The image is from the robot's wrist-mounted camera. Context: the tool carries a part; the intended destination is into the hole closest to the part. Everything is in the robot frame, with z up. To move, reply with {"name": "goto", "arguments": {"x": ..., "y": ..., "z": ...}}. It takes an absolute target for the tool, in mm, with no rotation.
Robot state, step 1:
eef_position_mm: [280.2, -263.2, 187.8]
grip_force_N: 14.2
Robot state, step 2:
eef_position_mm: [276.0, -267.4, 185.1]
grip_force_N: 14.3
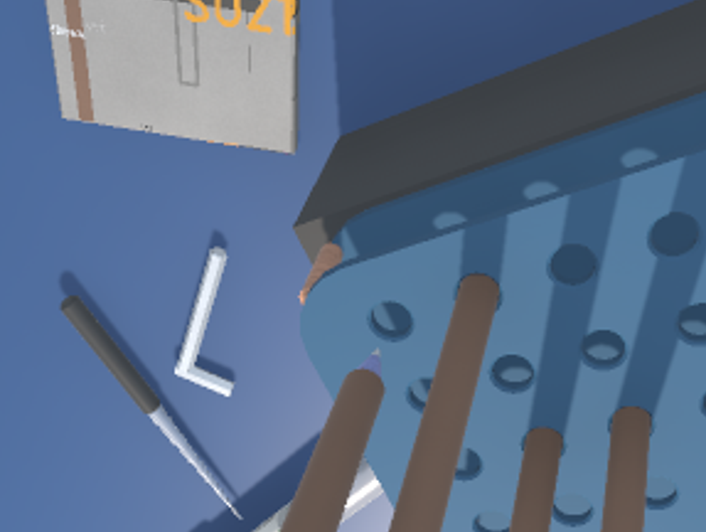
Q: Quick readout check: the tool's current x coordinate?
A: 276.0
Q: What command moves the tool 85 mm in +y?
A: {"name": "goto", "arguments": {"x": 276.0, "y": -182.4, "z": 185.1}}
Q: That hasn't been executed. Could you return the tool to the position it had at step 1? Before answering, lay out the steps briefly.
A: Now at [276.0, -267.4, 185.1]
Move by [4.2, 4.2, 2.7]
x: 276.0 + 4.2 = 280.2
y: -267.4 + 4.2 = -263.2
z: 185.1 + 2.7 = 187.8
Answer: {"name": "goto", "arguments": {"x": 280.2, "y": -263.2, "z": 187.8}}
